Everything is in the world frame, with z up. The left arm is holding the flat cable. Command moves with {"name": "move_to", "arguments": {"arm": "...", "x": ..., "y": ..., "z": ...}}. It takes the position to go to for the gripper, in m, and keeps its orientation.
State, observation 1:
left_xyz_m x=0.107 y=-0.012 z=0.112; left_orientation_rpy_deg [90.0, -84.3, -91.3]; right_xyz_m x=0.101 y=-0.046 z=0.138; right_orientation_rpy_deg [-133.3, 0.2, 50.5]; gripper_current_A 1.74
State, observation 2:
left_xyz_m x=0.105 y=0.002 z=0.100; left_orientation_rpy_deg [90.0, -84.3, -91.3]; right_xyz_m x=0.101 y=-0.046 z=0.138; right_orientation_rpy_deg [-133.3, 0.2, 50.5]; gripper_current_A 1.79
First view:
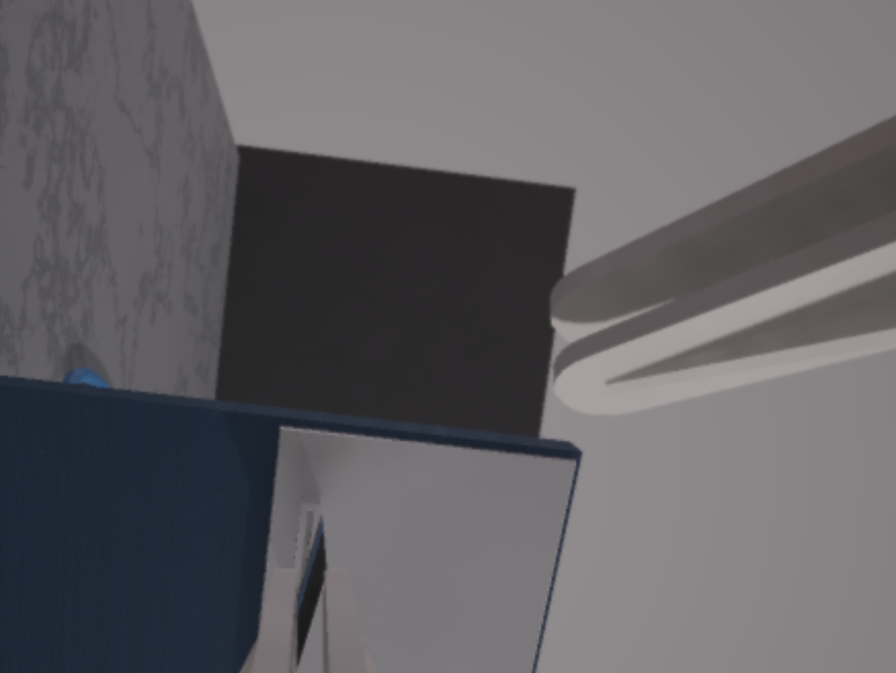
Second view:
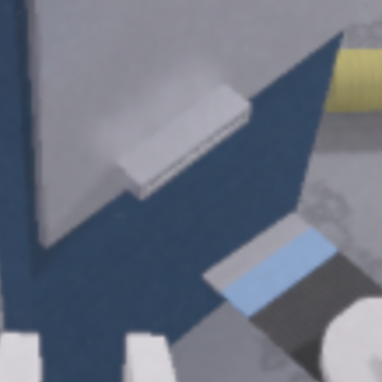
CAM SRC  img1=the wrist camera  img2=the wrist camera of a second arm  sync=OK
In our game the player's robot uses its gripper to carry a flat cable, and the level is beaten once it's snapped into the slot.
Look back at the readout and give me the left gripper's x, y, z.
x=0.105 y=0.002 z=0.100
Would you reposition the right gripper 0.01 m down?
{"name": "move_to", "arguments": {"arm": "right", "x": 0.101, "y": -0.046, "z": 0.128}}
